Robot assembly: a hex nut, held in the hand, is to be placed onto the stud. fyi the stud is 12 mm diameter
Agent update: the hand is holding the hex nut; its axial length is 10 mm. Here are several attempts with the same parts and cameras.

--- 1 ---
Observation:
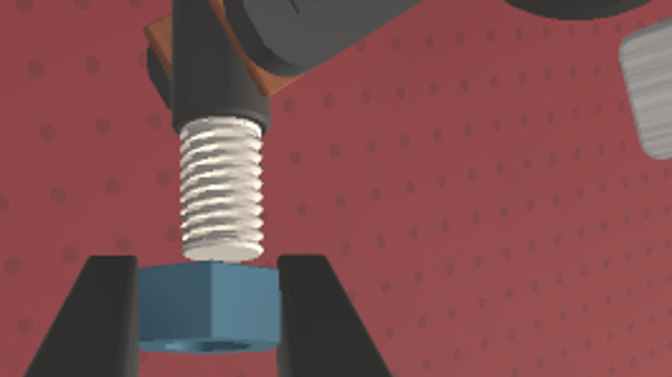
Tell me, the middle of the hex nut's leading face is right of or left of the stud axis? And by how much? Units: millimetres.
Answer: 2.1 mm left

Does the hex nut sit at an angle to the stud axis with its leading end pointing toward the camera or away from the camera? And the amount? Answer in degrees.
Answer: 0°
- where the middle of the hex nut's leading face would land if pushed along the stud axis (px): x=207, y=256

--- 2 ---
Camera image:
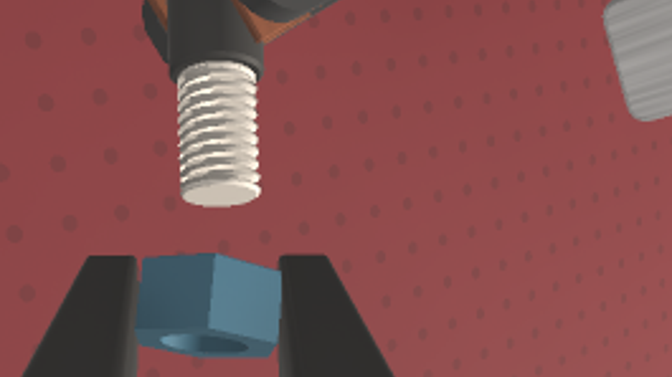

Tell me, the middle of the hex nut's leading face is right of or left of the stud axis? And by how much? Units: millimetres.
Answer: 1.6 mm left

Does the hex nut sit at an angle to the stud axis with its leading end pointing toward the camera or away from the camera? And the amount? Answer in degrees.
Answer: 5° away
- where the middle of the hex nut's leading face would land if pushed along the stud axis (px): x=209, y=193

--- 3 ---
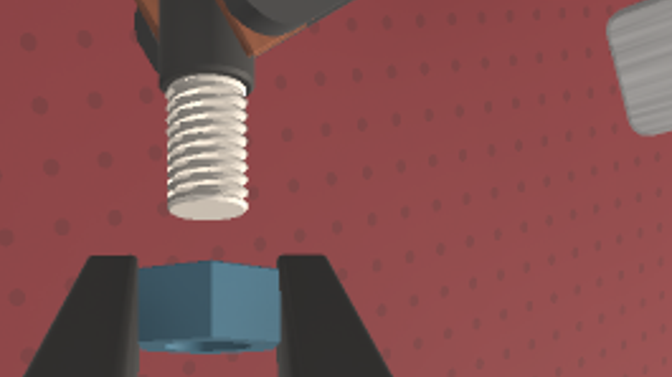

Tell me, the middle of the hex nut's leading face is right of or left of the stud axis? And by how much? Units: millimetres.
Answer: 0.0 mm

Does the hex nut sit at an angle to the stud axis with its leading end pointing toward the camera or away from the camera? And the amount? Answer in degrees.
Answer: 0°
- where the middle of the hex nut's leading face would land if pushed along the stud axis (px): x=207, y=210

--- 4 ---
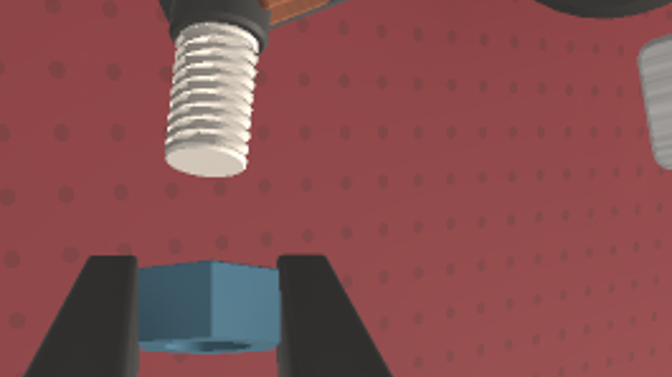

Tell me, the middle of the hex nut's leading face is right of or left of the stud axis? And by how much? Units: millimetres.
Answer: 2.0 mm right

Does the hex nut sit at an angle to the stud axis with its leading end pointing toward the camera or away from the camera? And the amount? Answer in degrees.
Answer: 2° toward
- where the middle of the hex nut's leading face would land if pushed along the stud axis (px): x=218, y=176
